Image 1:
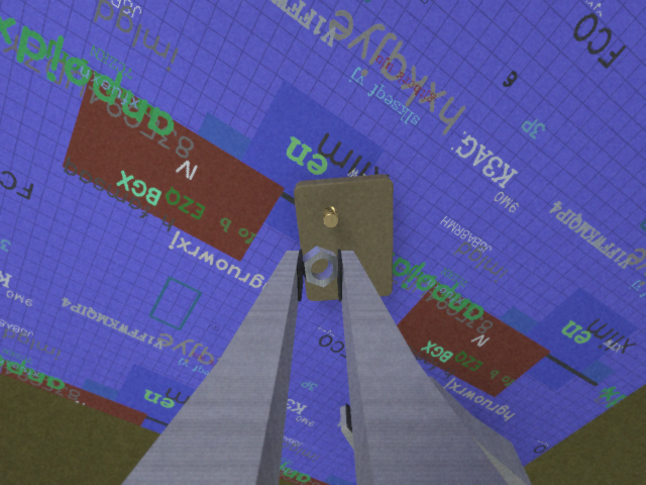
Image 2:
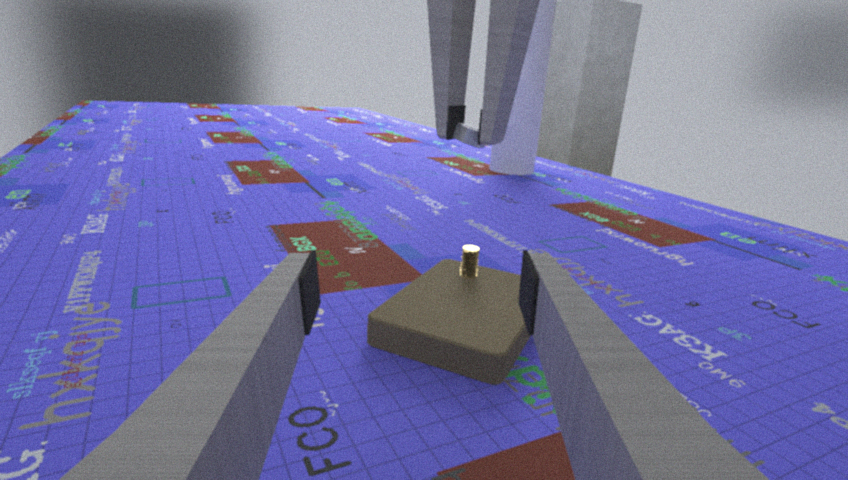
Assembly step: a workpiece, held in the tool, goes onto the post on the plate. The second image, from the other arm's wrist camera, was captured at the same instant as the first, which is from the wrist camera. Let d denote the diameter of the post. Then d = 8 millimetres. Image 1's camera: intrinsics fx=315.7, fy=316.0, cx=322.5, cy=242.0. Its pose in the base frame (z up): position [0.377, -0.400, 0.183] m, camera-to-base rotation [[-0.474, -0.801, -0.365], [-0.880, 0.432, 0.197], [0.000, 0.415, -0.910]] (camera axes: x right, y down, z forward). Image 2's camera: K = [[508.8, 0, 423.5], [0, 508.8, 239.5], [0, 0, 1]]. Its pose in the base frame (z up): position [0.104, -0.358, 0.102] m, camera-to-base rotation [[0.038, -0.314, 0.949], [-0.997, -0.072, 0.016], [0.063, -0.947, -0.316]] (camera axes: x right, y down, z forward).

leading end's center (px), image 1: [318, 263]
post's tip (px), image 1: [330, 221]
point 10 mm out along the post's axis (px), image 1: [331, 228]
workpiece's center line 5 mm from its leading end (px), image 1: [321, 267]
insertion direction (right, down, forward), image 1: [0.00, -0.41, 0.91]
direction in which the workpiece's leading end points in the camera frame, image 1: [-0.23, -0.28, 0.93]
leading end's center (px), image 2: [468, 143]
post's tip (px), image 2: [471, 248]
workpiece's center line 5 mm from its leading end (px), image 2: [472, 132]
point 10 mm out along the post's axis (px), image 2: [473, 227]
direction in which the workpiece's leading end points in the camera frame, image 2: [-0.32, 0.90, 0.30]
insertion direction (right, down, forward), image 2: [-0.06, 0.95, 0.32]
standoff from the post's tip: 46.5 mm
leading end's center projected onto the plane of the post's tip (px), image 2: [459, 245]
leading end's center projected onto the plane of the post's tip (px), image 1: [319, 221]
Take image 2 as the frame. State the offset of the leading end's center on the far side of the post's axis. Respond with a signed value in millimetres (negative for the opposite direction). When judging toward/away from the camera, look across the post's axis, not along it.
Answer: 2.3
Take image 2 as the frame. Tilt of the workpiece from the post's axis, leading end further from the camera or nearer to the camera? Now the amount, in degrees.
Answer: 2° nearer
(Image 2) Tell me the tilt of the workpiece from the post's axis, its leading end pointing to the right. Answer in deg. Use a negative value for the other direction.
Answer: -15
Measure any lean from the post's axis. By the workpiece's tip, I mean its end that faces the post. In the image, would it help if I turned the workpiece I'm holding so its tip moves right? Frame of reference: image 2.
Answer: Yes
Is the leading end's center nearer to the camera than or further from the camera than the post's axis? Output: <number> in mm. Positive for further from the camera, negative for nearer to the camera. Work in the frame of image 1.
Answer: 0.0
